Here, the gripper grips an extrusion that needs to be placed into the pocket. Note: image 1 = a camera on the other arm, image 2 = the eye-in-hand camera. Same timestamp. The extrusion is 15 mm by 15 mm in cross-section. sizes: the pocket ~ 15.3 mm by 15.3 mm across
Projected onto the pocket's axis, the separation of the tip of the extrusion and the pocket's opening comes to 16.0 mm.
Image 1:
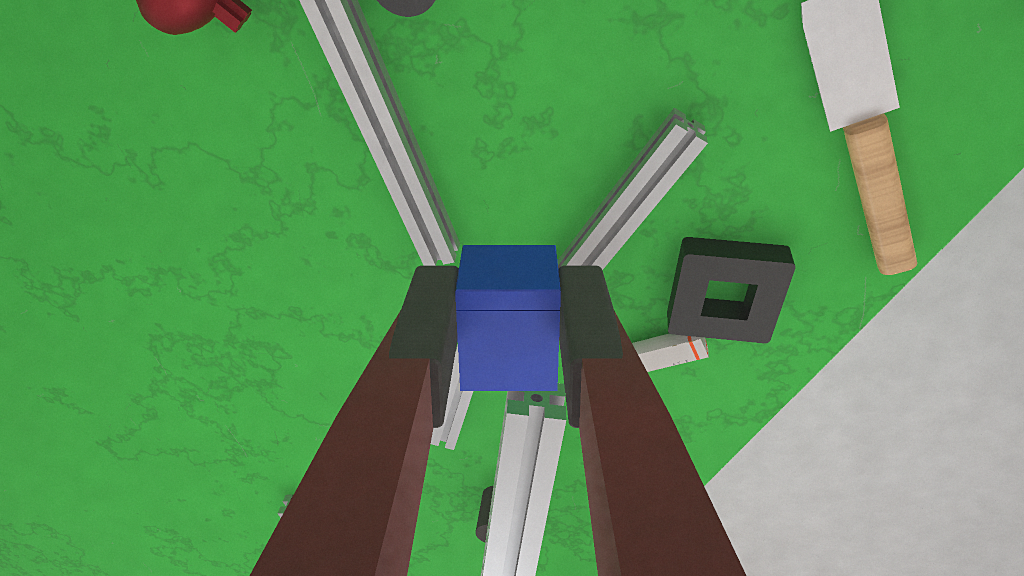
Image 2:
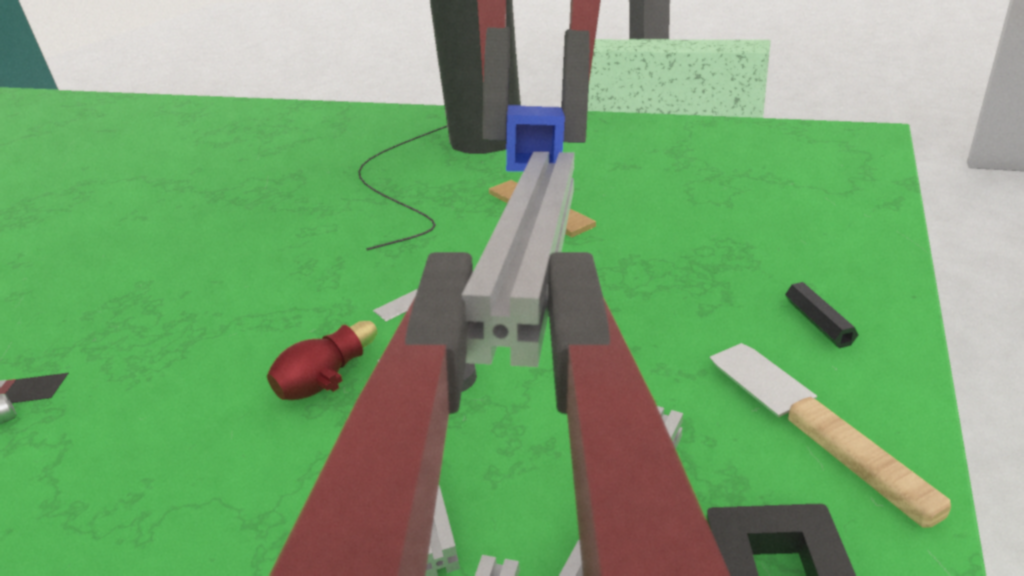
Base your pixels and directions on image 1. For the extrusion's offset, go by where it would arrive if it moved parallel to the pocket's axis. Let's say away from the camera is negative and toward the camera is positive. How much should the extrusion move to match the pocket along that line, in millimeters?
+7 mm

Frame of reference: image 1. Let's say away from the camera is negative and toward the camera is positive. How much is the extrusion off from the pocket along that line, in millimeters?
-7 mm

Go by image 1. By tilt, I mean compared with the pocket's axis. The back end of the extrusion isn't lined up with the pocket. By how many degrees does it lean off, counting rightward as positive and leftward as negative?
-7°

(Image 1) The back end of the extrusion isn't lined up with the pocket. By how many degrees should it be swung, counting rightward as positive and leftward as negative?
+7°

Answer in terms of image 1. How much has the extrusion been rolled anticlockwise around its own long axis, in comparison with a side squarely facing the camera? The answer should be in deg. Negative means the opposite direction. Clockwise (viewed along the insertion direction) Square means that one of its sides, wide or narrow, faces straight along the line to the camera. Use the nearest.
-6

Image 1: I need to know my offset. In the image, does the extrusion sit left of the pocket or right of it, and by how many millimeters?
Right of it, 7 mm

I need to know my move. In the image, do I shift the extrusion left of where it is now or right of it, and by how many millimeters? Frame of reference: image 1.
Left of it, 7 mm
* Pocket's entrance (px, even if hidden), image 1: (509, 363)
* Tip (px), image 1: (536, 398)
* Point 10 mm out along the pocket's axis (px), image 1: (509, 396)
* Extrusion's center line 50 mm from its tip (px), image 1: (513, 532)
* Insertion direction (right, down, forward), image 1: [0.00, -0.88, -0.48]
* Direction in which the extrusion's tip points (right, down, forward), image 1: [0.12, -0.87, -0.48]
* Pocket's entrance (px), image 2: (534, 144)
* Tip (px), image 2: (553, 172)
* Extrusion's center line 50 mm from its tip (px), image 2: (541, 209)
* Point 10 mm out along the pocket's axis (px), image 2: (535, 149)
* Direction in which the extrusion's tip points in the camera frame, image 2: [0.12, -0.38, 0.92]
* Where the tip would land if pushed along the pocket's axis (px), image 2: (551, 162)
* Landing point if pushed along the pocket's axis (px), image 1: (537, 346)

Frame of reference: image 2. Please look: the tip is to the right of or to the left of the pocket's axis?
Right

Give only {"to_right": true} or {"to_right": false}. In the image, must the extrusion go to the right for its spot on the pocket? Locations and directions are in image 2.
{"to_right": false}

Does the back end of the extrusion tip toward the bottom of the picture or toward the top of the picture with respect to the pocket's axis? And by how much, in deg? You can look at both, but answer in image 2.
0°

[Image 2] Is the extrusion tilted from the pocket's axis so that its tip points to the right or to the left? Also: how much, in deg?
Right, 7°

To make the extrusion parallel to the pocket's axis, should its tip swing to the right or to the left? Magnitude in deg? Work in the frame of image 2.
Left, 7°
